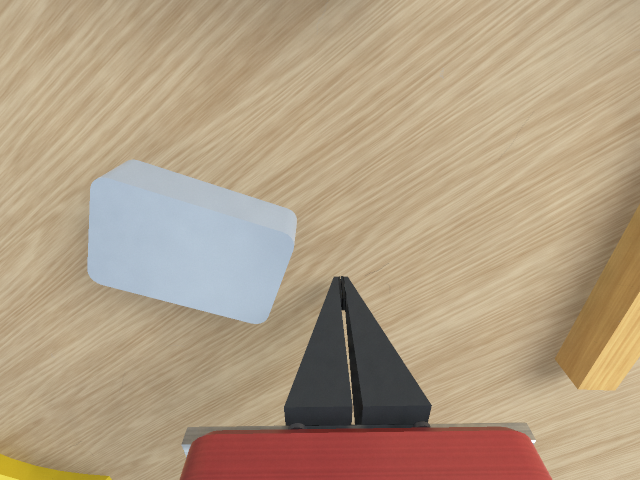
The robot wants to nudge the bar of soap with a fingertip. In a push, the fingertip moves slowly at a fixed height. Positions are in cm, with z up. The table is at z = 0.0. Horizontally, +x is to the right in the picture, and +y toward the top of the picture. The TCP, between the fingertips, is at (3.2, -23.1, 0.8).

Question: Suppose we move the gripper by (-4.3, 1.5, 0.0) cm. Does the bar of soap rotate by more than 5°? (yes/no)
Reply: no
